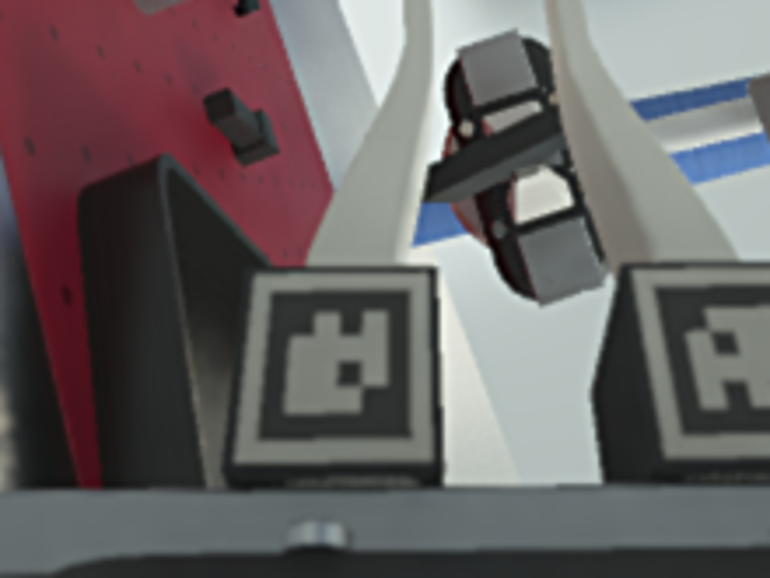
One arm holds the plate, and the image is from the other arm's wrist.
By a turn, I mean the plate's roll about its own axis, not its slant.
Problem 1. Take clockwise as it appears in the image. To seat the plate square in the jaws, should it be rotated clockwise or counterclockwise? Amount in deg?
clockwise, 7 deg
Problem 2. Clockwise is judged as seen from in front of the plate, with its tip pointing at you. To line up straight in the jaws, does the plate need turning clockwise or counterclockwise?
clockwise
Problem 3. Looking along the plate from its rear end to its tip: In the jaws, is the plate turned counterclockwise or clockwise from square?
clockwise
